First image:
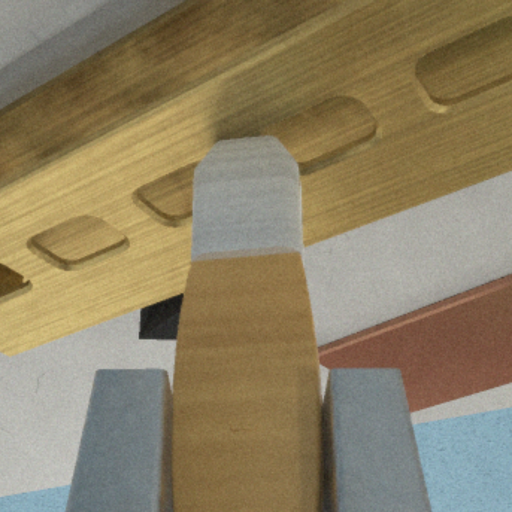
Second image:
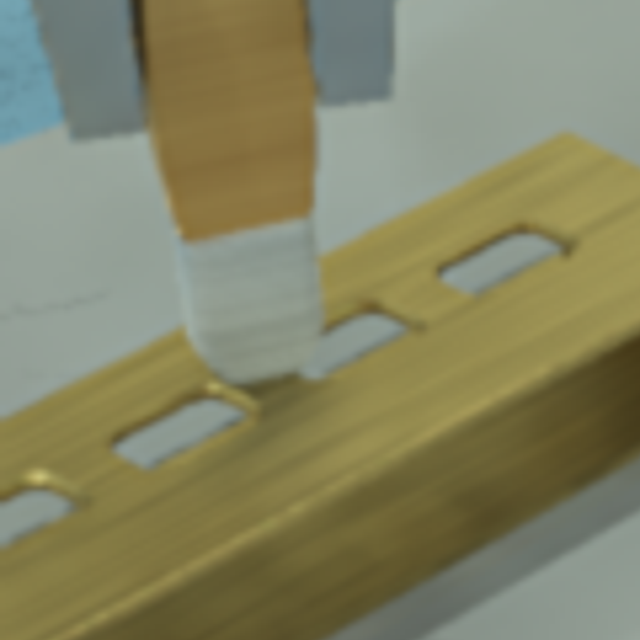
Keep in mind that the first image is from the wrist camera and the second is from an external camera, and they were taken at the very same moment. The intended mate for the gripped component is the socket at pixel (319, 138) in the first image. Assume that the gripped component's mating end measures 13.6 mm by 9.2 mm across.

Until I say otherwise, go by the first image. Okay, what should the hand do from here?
Twist the gripped component 25 degrees counterclockwise, as seen from its rear end. Shift the gripped component 9.6 mm right and 2.2 mm towards the camera. Then guide it straight in.
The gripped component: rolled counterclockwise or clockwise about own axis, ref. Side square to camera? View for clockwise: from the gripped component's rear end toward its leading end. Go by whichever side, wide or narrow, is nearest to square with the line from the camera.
Counterclockwise
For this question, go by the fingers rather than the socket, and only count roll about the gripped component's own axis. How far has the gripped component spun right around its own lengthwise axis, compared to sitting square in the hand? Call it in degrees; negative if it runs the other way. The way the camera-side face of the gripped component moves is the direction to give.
-9
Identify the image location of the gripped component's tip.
[248, 153]
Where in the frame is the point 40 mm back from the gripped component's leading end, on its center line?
[249, 429]
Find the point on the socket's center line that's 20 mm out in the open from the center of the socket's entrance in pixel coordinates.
[325, 264]
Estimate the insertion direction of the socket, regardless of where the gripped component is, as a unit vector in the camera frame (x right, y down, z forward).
[-0.01, -0.89, 0.45]
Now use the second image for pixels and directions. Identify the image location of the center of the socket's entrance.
[348, 338]
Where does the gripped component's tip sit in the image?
[260, 363]
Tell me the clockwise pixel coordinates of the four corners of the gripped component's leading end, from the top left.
[211, 359], [295, 339], [309, 368], [225, 387]
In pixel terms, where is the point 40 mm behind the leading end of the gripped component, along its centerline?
[220, 40]
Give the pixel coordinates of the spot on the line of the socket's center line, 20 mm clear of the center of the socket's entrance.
[329, 179]
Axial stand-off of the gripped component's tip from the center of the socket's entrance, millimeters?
0.2 mm
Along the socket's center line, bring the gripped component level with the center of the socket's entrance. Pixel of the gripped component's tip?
[260, 365]
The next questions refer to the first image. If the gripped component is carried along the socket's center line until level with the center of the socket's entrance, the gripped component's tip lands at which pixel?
[248, 152]
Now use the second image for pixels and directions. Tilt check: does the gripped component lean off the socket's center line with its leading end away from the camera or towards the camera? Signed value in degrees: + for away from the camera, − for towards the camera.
1
